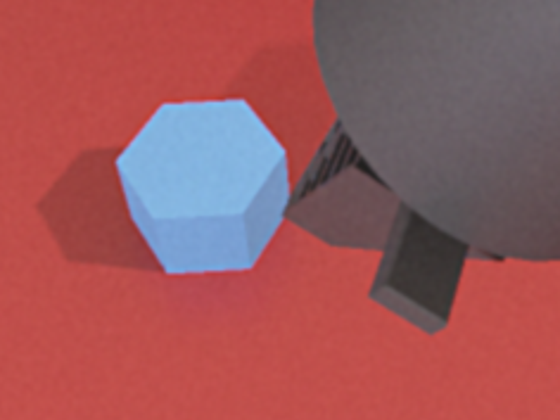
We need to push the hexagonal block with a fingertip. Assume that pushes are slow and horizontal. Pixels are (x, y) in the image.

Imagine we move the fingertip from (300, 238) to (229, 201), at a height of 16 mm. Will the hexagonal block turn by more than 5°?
No.
